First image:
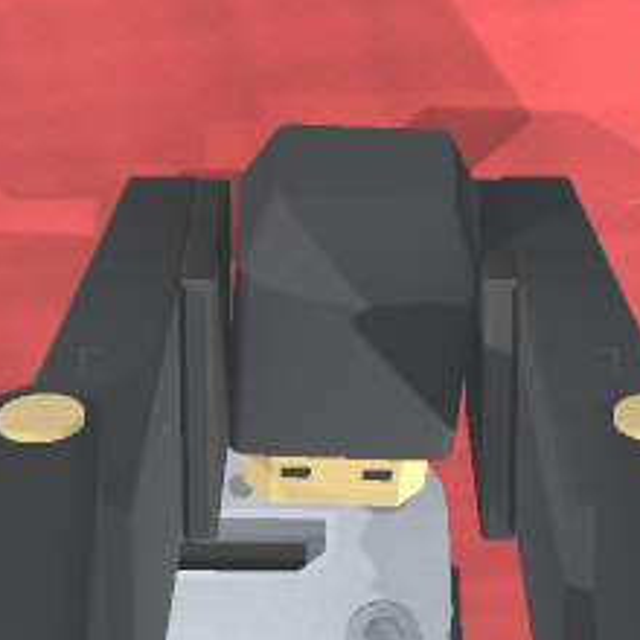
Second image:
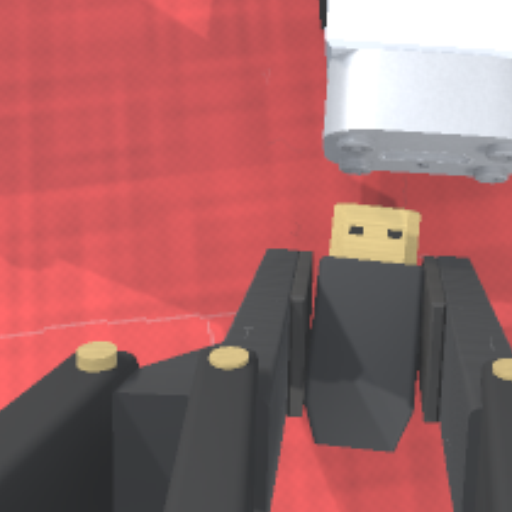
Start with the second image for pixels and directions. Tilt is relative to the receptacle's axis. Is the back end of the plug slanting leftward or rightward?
It slants leftward.
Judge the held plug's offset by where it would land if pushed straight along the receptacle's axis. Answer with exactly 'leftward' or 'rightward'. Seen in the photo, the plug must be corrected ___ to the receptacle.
rightward
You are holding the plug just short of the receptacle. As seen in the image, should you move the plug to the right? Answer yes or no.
Yes
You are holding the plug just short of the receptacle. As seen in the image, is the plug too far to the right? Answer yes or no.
No
